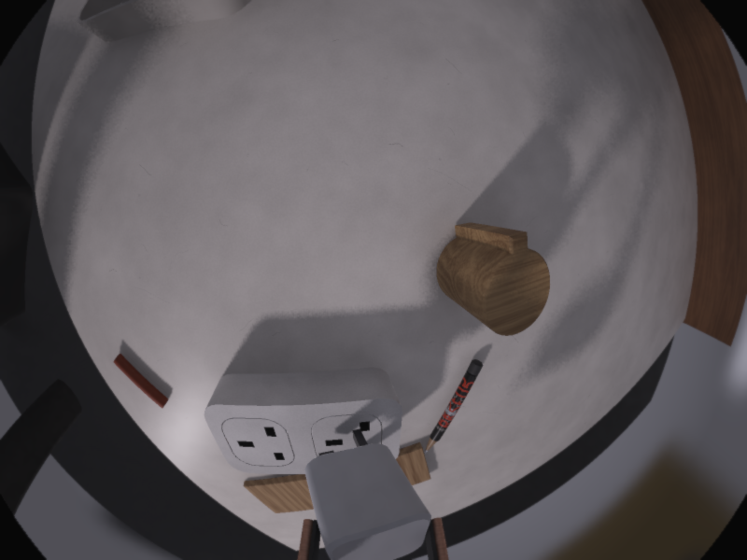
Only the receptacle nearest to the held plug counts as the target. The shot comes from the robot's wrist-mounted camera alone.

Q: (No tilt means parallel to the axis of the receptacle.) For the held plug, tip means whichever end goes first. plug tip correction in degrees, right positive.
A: 10
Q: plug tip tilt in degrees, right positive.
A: -10
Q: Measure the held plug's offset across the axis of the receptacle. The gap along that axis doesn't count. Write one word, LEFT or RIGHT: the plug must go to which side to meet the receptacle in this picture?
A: RIGHT
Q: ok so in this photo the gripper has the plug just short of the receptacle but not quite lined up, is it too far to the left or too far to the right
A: too far to the left
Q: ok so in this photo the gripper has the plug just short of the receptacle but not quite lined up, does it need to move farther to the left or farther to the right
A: farther to the right
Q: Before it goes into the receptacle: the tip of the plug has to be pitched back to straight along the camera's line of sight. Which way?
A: Toward the lens
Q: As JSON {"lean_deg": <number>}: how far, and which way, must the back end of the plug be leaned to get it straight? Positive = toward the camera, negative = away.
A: {"lean_deg": -3}
